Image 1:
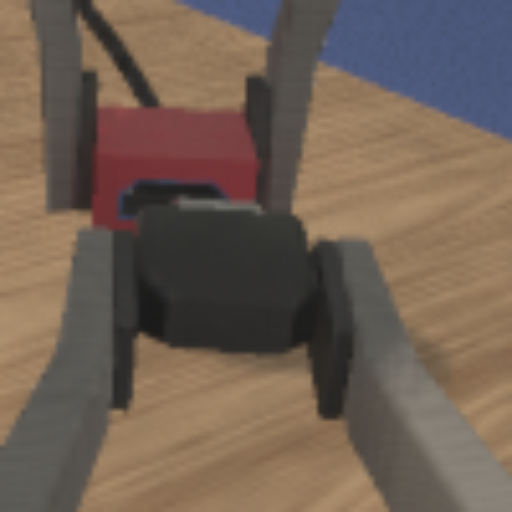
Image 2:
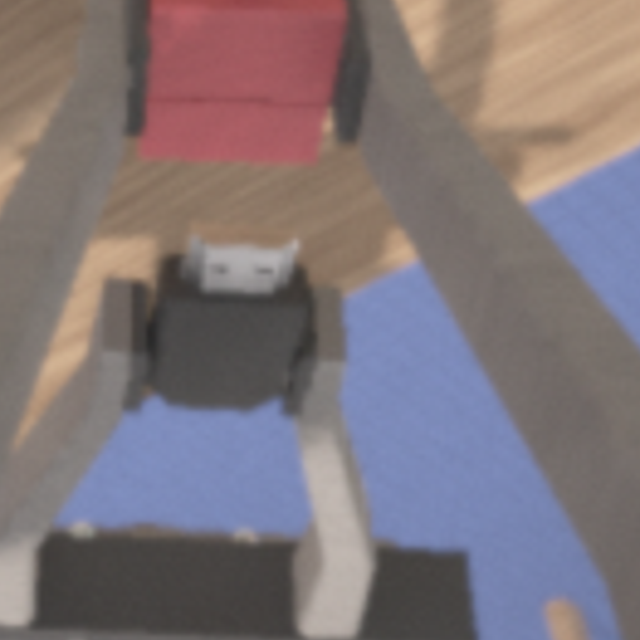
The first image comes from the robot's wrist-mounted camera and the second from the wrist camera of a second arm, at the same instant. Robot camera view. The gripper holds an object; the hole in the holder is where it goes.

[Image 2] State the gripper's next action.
Tilt the object's rear end 2° right, pivoting on its leading end. Shift the object 4.6 mm left and 3.2 mm farther from the camera. Then guide it straight in.
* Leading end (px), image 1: [215, 216]
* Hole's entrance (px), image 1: [174, 200]
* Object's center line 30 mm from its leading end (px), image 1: [226, 308]
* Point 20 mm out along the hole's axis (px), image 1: [183, 254]
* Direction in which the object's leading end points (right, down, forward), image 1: [0.05, -0.42, 0.90]
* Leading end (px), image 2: [244, 235]
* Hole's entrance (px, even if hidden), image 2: [225, 126]
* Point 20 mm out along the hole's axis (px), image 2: [210, 231]
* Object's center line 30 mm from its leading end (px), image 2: [214, 372]
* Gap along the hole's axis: 16.2 mm
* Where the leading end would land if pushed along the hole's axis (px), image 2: [258, 149]
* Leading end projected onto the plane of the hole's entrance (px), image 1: [205, 175]

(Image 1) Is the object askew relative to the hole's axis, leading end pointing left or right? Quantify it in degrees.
Right, 2°

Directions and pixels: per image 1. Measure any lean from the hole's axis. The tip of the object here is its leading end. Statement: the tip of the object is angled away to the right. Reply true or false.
true
